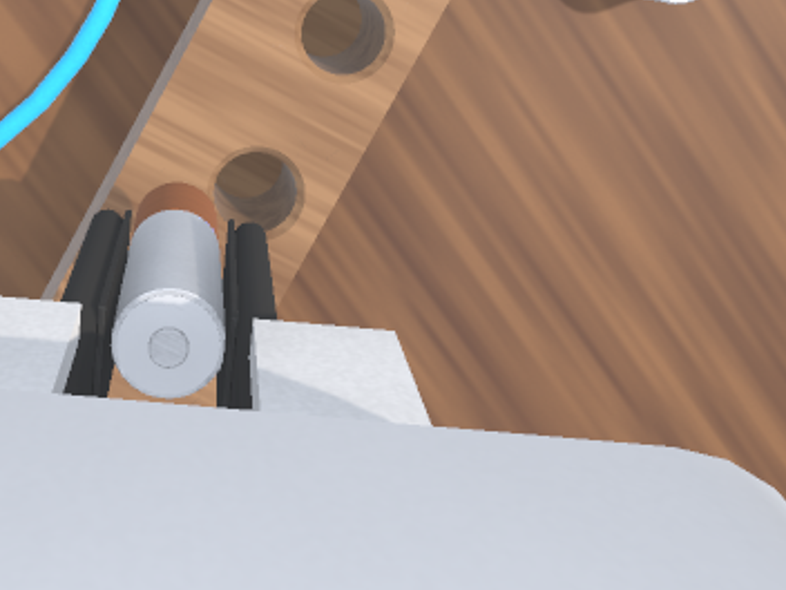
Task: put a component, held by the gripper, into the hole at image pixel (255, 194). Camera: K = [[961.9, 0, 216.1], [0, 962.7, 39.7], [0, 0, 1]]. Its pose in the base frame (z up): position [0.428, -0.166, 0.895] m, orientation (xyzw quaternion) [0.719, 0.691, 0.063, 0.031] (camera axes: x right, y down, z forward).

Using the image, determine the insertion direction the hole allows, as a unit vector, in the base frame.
[0.00, 0.00, -1.00]
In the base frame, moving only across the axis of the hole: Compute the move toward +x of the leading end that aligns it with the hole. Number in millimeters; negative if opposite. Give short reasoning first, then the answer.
Move to the right ≈ 15.3 mm, along [-0.12, 0.99, 0.00]
Move further from the camera ≈ 3.8 mm, along [0.99, 0.12, 0.00]
x: 15.3 × -0.12 + 3.8 × 0.99 = 1.9 mm
Answer: +1.9
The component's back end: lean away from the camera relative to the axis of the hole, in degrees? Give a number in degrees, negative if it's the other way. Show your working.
If it were straight, the component would be seen about 18° from end-on
It's seen about 18° from end-on
Its back end leans 18 - 18 = 0°
Answer: 0
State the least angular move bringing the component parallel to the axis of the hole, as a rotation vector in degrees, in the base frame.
[-1, 1, 0]
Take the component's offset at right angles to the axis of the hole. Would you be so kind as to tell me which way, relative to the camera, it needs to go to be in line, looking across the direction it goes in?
Away from the camera
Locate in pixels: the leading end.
(176, 221)
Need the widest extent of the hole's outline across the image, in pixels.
84 px
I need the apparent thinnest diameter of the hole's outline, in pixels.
81 px
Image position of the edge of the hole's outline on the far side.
(262, 234)
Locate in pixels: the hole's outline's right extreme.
(297, 187)
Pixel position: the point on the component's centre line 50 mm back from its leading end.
(168, 345)
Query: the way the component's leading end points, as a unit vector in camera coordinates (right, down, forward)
[-0.02, -0.12, 0.99]
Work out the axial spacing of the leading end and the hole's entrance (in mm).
20.0 mm
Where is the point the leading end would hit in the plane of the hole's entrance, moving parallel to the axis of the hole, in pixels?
(175, 188)
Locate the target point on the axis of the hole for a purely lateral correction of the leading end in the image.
(265, 227)
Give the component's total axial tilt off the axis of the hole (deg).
2°
